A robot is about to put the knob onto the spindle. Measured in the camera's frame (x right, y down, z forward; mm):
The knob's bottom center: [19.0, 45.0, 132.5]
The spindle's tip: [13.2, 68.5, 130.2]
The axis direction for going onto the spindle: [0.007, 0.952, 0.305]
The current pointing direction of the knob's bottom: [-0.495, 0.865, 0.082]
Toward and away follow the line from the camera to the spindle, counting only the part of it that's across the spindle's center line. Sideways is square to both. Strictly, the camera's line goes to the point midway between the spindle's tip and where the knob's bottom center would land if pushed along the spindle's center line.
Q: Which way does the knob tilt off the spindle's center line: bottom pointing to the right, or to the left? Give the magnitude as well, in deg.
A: 28° left
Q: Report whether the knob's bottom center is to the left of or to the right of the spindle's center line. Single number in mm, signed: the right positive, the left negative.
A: 4.6
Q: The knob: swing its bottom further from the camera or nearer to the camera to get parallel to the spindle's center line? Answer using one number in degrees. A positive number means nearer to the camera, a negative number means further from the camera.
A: -17
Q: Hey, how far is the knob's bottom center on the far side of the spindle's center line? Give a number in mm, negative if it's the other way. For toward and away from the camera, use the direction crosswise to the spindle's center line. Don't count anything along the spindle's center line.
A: 10.1
